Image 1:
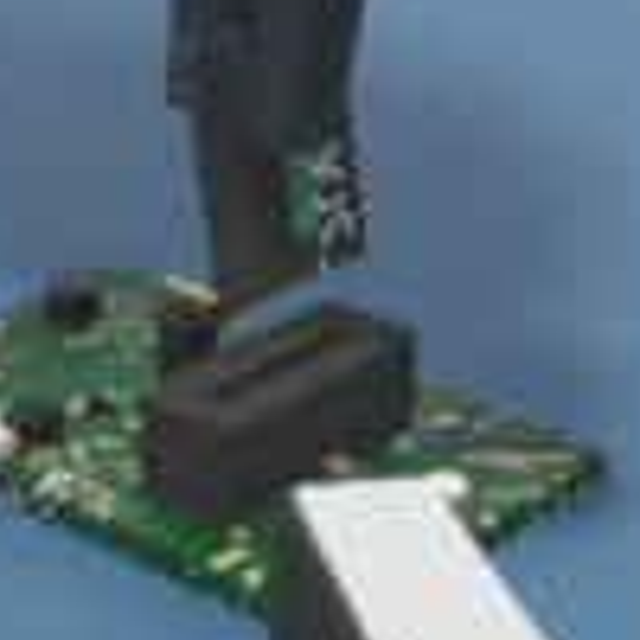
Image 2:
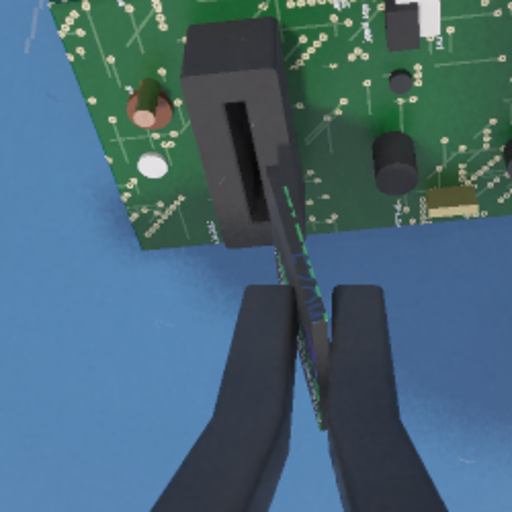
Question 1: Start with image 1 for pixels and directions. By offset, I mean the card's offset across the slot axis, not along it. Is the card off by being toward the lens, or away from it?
Away from the lens, 7.4 mm.

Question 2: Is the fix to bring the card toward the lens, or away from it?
Toward the lens, 7.4 mm.

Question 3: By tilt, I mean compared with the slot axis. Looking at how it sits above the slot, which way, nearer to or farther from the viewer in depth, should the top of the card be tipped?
Toward the viewer

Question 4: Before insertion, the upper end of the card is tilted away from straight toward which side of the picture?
Left

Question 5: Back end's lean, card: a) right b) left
b

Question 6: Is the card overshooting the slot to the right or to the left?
right
